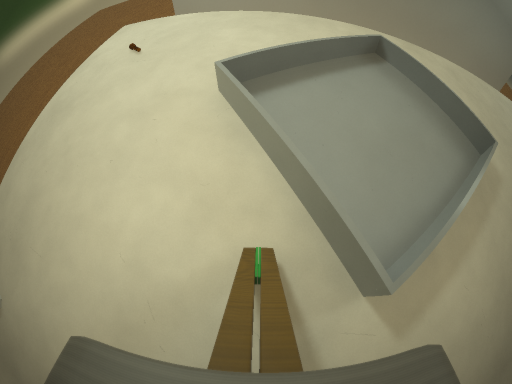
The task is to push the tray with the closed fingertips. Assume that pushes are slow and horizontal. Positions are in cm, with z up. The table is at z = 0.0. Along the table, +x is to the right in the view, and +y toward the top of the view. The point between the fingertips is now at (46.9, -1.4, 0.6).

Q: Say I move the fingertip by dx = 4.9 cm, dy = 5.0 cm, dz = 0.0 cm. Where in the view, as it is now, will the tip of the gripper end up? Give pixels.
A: (334, 169)

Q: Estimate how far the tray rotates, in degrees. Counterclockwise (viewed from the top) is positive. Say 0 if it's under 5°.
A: 0
